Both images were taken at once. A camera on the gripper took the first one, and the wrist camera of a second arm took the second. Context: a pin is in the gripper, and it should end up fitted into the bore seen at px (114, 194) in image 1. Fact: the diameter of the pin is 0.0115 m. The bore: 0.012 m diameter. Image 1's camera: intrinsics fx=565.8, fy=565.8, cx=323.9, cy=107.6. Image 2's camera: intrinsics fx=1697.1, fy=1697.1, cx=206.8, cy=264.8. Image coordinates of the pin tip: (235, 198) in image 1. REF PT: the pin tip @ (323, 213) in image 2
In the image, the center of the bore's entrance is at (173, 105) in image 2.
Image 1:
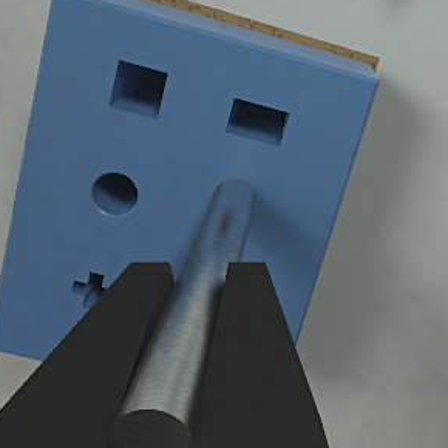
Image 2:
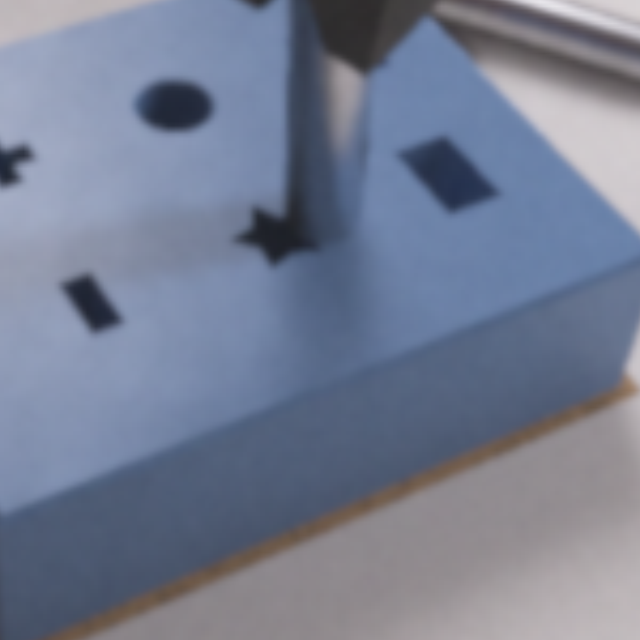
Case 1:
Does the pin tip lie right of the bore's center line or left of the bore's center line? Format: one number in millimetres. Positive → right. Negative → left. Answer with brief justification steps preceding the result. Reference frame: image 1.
Leading end at (235, 198), bore at (114, 194)
Gap along the axis ≈ 0.6 mm
Pushed straight in, it lands at (235, 197)
Its miss has a component of 120.3 px right
Scale that way ≈ 3.78 px/mm
Offset = 120.3 / 3.78 = 31.8 mm
Answer: 31.8

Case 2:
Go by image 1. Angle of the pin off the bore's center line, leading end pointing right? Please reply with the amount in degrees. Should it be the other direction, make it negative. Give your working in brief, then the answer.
Leading end at (235, 198)
50 mm back along its center line: (193, 319)
If it were straight, that would be at (198, 302)
The difference has a component of 6.7 px left
At about 5.56 px/mm, that's 6.7 / 5.56 = 1.2 mm
Its rear end leans asin(1.2 / 50) = 1° that way, so its leading end points right
Answer: 1

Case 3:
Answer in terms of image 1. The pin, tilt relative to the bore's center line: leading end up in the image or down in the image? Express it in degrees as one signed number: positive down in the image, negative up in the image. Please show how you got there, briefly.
Leading end at (235, 198)
50 mm back along its center line: (193, 319)
If it were straight, that would be at (198, 302)
The difference has a component of 17.7 px down in the image
At about 4.97 px/mm, that's 17.7 / 4.97 = 3.6 mm
Its rear end leans asin(3.6 / 50) = 4° that way, so its leading end points up in the image
Answer: -4

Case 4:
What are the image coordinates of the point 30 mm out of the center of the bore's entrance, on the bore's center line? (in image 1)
(67, 246)

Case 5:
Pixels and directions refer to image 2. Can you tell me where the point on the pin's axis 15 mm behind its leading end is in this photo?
(327, 138)

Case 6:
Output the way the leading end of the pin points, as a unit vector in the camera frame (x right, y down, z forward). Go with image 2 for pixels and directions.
[0.02, 0.67, 0.74]

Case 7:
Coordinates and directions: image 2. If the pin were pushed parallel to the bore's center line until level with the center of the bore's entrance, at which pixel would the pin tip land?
(323, 216)
